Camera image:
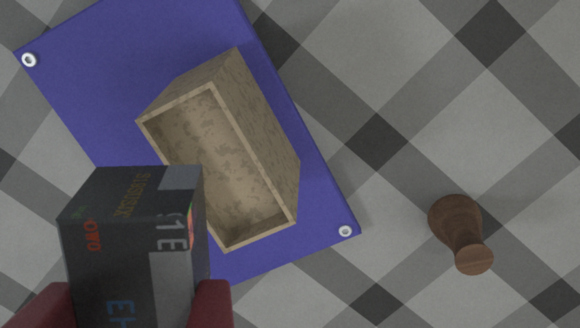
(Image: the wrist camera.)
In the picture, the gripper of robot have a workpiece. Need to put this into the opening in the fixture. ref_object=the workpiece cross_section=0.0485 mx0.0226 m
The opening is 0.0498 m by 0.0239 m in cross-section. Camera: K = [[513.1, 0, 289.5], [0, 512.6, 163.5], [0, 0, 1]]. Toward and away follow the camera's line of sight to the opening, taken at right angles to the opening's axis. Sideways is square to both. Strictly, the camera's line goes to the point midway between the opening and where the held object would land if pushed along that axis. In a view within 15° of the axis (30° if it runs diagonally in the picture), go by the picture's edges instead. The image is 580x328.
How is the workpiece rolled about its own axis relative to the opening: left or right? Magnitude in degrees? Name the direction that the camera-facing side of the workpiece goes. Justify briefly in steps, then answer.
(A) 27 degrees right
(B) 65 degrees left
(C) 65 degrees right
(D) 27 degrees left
Across its leading end, its midline runs from (116, 261) to (206, 258)
Matched to the opening, that would run from (123, 278) to (200, 240)
So it's rolled about 27° right
=> A
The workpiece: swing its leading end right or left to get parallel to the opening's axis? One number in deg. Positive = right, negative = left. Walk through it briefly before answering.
Leading end at (161, 259)
20 mm back along its center line: (143, 314)
If it were straight, that would be at (134, 318)
The difference has a component of 7.0 px right
At about 5.08 px/mm, that's 7.0 / 5.08 = 1.4 mm
Its tail end leans asin(1.4 / 20) = 4° that way, so its leading end points left
=> 4
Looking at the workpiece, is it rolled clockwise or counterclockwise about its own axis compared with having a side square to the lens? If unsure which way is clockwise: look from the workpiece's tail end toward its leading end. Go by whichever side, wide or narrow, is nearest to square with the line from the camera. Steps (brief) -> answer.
Across its leading end, its midline runs from (116, 261) to (206, 258)
Square to the camera, that would run from (116, 247) to (205, 272)
So it's rolled about 21° counterclockwise
=> counterclockwise
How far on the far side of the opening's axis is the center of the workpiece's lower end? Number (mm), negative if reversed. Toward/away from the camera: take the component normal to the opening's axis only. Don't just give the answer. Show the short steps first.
Leading end at (161, 259), opening at (218, 174)
Gap along the axis ≈ 44.0 mm
Pushed straight in, it lands at (200, 177)
Its miss has a component of 10.5 px to the far side
Scale that way ≈ 2.83 px/mm
Offset = 10.5 / 2.83 = 3.7 mm
=> 3.7
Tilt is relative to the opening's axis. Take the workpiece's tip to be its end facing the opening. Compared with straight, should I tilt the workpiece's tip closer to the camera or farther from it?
Closer to the camera.
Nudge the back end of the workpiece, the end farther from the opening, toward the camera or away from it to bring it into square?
Away from it
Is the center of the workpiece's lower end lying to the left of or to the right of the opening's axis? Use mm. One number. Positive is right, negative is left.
-4.7
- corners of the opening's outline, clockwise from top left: (142, 122), (209, 88), (289, 221), (226, 248)
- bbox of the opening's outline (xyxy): [142, 88, 289, 248]
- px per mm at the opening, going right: 3.2
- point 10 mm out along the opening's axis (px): (212, 188)
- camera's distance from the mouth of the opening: 16.1 cm
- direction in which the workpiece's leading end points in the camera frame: [-0.05, -0.37, 0.93]
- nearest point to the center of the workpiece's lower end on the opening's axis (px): (185, 255)
